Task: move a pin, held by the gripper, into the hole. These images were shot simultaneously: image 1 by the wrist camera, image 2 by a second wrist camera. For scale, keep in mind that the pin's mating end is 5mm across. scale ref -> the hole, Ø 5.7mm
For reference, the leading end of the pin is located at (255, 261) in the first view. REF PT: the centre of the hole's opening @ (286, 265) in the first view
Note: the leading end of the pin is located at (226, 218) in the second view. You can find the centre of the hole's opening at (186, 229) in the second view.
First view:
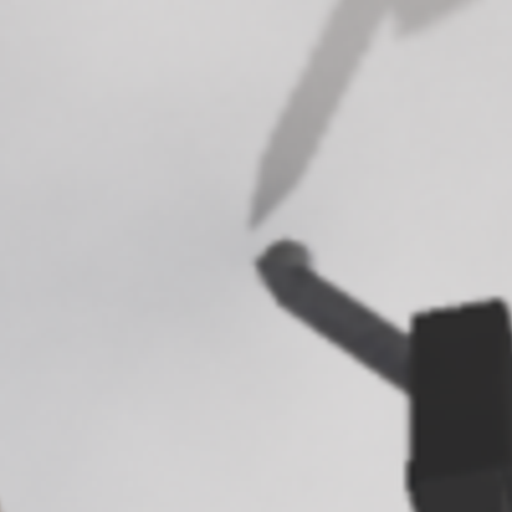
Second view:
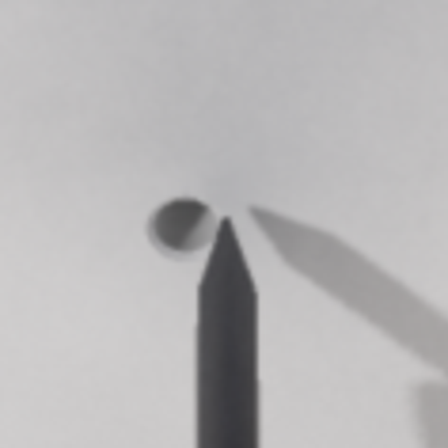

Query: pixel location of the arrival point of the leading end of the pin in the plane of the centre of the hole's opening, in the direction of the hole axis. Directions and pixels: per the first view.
(250, 247)

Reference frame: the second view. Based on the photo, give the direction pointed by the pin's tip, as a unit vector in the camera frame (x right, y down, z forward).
[-0.01, -0.91, 0.41]

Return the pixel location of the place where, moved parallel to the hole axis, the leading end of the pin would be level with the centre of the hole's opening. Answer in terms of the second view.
(226, 201)

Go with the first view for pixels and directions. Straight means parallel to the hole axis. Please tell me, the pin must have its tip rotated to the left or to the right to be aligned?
To the right.

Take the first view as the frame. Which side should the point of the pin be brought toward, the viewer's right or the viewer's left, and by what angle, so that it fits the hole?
The viewer's right, 21°

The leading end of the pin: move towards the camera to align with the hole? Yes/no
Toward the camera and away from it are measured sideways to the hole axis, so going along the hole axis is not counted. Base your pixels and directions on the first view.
No

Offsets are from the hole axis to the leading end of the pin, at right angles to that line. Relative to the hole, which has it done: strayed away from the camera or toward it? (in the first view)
toward

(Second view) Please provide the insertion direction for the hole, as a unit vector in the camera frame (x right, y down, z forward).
[-0.01, -0.71, 0.71]

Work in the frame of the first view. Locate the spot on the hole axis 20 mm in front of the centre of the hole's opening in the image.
(327, 370)

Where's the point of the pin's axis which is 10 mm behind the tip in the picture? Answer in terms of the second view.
(227, 317)

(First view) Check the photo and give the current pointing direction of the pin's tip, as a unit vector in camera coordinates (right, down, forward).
[-0.58, -0.34, 0.74]

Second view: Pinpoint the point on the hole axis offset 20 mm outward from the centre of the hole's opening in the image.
(180, 371)

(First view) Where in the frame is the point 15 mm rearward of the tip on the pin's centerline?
(335, 315)

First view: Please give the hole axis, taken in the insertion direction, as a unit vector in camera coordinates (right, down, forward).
[-0.25, -0.50, 0.83]

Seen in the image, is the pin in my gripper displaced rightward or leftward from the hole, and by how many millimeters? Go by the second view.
Rightward, 3.5 mm

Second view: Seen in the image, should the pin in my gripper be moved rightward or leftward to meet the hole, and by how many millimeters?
Leftward, 3.5 mm
